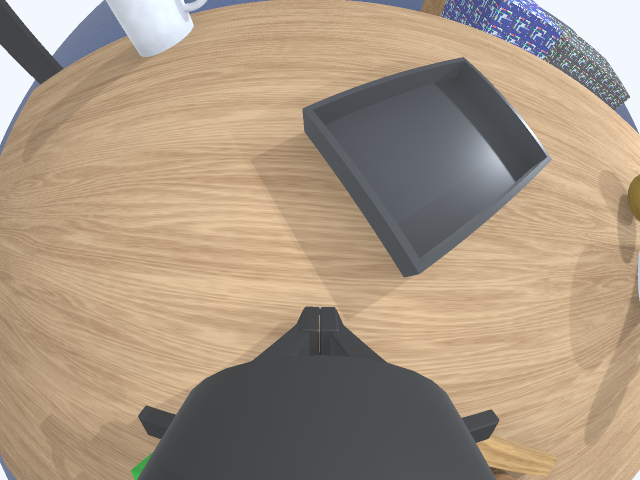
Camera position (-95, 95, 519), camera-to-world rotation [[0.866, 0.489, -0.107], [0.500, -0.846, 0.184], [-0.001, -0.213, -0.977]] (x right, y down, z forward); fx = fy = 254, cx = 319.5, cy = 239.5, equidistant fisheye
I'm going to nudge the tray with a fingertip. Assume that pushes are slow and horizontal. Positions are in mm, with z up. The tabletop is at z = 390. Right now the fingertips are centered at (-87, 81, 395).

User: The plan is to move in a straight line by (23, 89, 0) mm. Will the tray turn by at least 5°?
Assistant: Yes.

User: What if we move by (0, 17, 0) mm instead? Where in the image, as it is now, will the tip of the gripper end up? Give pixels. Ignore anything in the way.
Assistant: (337, 297)
